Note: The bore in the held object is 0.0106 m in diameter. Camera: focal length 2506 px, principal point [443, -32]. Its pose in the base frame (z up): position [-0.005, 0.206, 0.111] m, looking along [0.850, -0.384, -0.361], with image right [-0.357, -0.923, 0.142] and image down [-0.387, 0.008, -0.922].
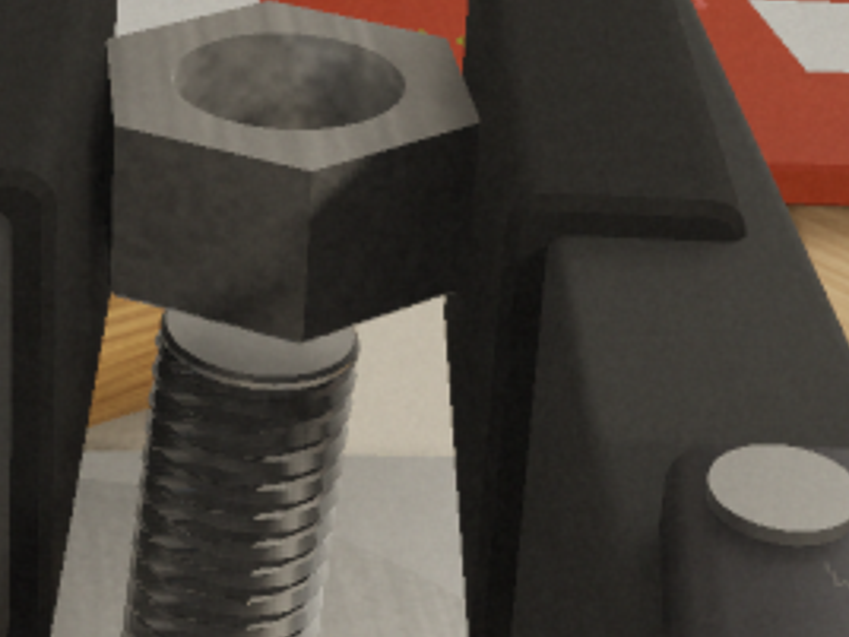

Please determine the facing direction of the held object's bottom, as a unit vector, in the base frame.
[-0.02, -0.07, -1.00]
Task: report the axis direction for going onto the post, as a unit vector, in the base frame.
[0.00, 0.00, -1.00]
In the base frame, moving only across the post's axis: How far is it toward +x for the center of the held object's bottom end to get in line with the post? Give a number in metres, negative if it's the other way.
0.0021
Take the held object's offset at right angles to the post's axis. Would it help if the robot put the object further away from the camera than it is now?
Yes
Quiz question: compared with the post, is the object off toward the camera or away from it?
Toward it
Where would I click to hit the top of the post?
[260, 326]
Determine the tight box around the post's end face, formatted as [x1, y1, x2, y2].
[160, 276, 359, 379]
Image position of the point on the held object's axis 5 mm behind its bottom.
[285, 149]
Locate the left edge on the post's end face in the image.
[161, 313]
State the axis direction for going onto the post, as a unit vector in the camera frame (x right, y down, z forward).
[-0.14, 0.92, 0.36]
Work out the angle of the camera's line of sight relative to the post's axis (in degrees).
60°
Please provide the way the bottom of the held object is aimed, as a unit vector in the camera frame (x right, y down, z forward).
[-0.07, 0.93, 0.37]
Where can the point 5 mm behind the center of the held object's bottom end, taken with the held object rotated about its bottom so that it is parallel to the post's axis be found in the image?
[293, 149]
